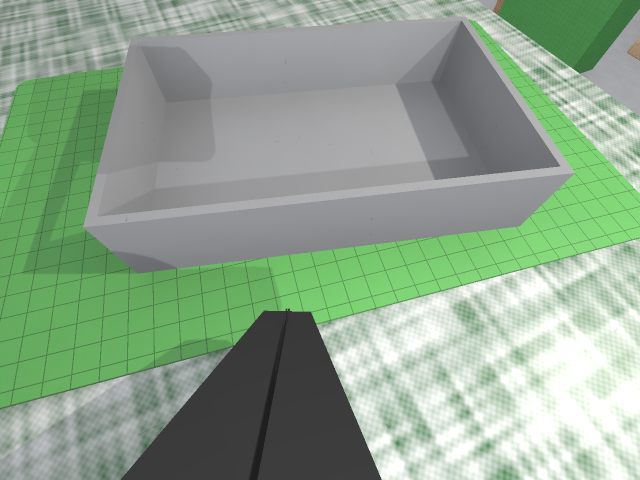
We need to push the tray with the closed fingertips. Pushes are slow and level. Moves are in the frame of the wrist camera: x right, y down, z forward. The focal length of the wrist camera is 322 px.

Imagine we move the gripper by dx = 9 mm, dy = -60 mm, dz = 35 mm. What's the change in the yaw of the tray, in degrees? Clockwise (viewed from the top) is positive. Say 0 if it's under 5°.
0

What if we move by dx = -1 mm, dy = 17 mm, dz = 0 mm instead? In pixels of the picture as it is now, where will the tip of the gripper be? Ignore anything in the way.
(284, 373)

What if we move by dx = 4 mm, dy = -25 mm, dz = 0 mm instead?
(300, 251)
